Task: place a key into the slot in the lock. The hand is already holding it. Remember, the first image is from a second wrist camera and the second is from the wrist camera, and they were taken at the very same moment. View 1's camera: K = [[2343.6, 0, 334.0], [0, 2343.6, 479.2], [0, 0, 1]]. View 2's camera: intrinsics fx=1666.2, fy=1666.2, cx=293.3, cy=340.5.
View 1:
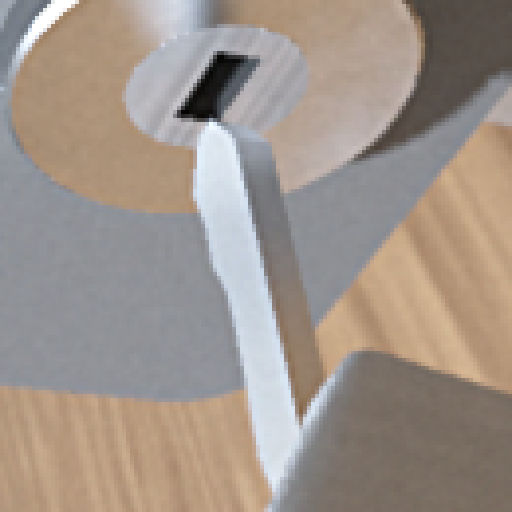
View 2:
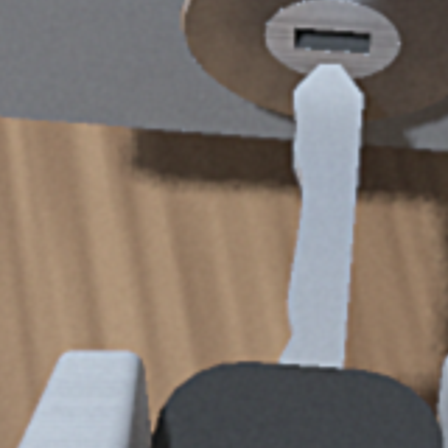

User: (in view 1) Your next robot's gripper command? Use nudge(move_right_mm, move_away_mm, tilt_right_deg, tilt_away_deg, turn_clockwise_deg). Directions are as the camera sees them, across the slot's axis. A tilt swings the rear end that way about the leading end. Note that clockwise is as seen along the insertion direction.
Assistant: nudge(0.3, 0.2, 0, 0, 0)
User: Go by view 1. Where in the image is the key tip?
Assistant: (222, 132)
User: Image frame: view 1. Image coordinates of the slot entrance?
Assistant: (217, 88)
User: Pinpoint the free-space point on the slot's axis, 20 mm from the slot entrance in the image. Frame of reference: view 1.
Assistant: (274, 345)
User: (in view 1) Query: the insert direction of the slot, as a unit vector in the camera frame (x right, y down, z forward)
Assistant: [-0.20, -0.86, 0.47]
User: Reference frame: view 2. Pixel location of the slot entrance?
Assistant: (332, 40)
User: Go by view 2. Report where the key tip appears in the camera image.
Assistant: (329, 72)
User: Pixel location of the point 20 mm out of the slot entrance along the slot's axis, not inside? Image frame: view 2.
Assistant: (315, 236)
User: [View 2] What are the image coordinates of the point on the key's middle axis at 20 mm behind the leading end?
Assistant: (313, 273)
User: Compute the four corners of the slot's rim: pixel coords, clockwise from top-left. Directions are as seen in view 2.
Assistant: (294, 26), (371, 32), (369, 53), (294, 48)
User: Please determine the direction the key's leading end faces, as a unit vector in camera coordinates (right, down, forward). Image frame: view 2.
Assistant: [0.08, -0.90, 0.42]
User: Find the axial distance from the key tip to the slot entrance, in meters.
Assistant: 0.0037
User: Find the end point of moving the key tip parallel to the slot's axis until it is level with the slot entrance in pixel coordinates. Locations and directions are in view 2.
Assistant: (332, 38)
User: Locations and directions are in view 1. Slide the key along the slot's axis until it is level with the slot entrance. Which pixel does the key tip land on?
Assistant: (212, 86)
